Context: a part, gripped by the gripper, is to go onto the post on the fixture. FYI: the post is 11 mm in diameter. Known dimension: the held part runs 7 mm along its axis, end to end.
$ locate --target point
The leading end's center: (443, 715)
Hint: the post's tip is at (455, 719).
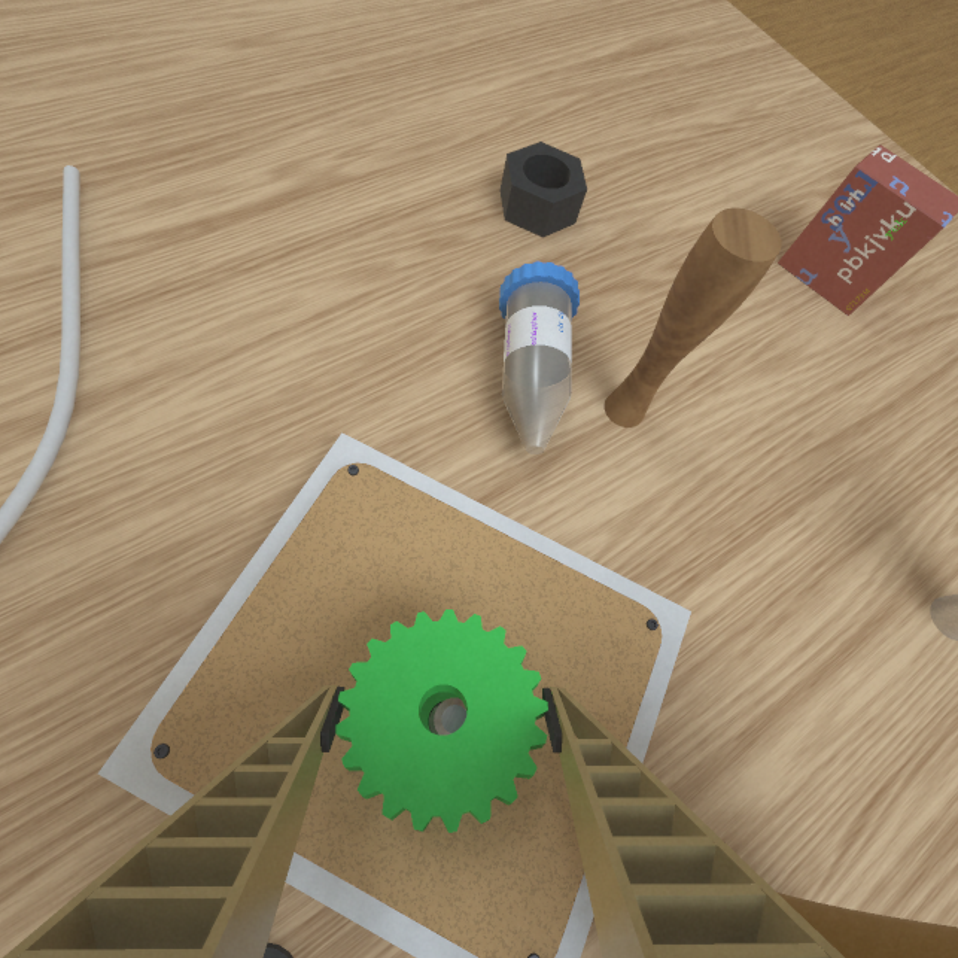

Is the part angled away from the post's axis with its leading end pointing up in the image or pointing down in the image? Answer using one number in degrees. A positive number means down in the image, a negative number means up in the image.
10
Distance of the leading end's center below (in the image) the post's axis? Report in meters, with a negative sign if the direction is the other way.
-0.0007
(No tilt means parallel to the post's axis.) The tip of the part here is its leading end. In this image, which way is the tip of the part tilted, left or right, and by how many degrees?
Right, 5 degrees
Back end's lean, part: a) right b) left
b
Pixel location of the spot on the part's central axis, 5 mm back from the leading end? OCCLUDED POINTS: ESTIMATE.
(443, 711)
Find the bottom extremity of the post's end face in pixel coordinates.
(454, 733)
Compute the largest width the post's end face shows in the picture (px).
29 px
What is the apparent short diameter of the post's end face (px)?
27 px
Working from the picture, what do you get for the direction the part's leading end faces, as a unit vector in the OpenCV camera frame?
[-0.04, 0.53, 0.84]
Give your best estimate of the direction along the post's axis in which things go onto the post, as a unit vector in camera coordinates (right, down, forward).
[-0.13, 0.38, 0.91]
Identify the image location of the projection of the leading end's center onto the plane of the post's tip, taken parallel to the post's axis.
(441, 716)
